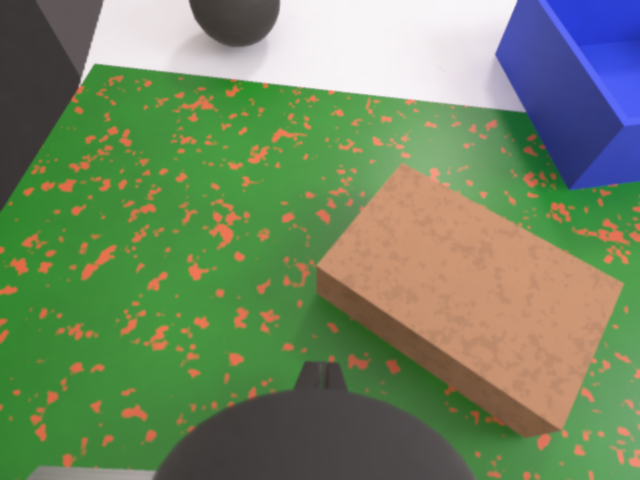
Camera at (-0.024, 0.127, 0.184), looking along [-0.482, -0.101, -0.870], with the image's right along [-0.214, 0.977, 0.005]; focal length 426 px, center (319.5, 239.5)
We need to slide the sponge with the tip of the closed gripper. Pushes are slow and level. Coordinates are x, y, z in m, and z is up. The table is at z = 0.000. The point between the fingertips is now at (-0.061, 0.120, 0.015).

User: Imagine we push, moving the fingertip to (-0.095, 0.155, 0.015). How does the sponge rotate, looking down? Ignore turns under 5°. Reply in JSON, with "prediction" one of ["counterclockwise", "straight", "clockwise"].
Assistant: {"prediction": "straight"}

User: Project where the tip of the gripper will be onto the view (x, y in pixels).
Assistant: (419, 308)

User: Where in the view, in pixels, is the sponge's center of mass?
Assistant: (458, 288)

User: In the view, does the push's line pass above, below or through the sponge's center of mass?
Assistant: Through it
